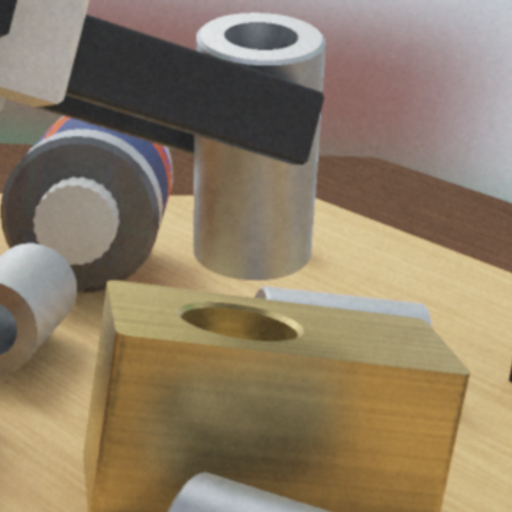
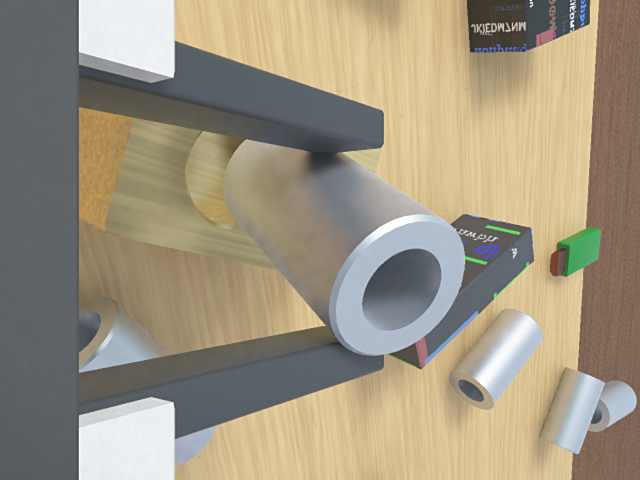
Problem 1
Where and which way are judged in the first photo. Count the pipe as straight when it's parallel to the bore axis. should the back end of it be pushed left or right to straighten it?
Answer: right
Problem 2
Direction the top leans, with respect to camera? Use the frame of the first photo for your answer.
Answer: Toward the camera.
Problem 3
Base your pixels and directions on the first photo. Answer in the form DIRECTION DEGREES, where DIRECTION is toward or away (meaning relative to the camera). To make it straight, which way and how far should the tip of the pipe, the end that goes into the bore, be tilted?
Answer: toward 18
